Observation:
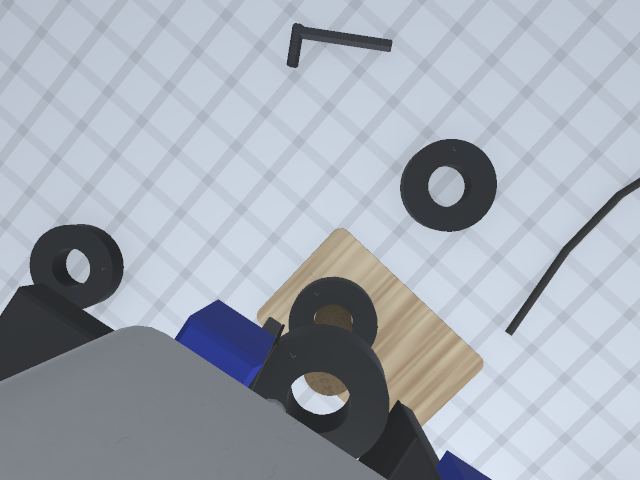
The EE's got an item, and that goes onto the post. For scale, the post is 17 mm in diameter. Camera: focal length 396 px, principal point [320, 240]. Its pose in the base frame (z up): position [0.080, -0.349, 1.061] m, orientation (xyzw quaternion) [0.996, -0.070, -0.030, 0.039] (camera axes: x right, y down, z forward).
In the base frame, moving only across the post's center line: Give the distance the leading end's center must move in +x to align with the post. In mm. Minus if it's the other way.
+3
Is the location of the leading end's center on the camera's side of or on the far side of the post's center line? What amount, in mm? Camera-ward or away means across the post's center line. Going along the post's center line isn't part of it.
Far side, 3 mm
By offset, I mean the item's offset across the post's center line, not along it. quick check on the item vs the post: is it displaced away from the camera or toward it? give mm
away from the camera, 3 mm
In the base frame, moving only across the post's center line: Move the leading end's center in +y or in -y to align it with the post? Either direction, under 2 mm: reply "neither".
+y
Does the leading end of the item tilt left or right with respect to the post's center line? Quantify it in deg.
Right, 1 degree
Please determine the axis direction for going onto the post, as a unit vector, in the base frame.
[0.00, 0.00, -1.00]
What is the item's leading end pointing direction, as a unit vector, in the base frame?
[0.02, 0.03, -1.00]
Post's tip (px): [329, 370]
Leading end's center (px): [321, 386]
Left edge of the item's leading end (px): [257, 378]
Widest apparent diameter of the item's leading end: 129 px
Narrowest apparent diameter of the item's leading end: 121 px
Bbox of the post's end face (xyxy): [303, 344, 355, 395]
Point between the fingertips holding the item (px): [319, 394]
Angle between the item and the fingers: 8 degrees
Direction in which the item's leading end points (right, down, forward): [0.07, -0.11, 0.99]
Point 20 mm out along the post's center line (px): [327, 400]
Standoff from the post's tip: 5 mm
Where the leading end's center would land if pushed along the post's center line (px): [321, 379]
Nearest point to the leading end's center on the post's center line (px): [328, 377]
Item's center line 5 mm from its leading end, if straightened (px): [320, 393]
